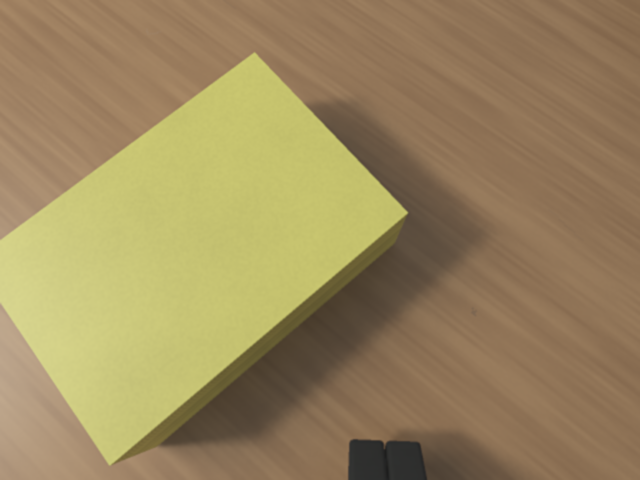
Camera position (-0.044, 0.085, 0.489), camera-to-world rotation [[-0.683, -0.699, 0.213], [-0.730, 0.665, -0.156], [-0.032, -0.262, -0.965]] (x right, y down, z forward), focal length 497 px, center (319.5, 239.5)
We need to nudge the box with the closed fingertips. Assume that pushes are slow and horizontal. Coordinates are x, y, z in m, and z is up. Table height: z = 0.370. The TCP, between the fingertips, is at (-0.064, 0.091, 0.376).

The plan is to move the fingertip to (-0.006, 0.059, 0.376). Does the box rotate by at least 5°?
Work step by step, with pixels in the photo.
The push goes from (382, 470) to (305, 181).
In the photo, it goes mostly up.
The center of mass is at (205, 251). Projected to the push's height, it's at (211, 257).
The push's line passes right of the center of mass.
Pushing up, right of the center of mass, turns it counterclockwise.
Answer: Yes

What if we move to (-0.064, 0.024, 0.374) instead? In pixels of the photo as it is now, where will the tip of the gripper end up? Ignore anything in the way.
(584, 257)

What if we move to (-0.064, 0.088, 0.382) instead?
(394, 467)
